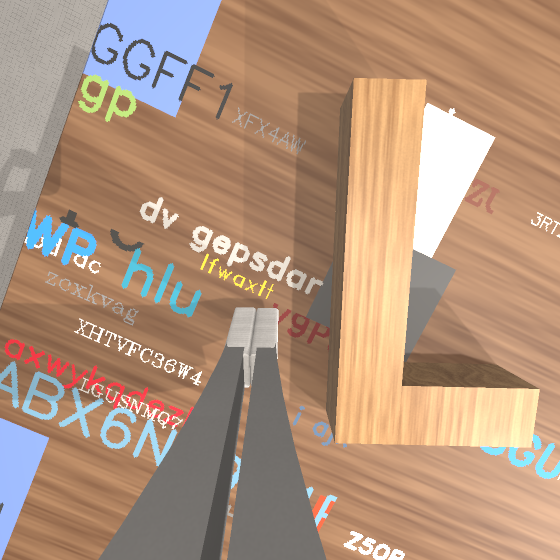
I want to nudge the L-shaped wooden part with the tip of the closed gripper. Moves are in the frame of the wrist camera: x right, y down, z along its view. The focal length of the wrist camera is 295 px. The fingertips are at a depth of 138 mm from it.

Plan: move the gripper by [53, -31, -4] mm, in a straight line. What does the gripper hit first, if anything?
The L-shaped wooden part
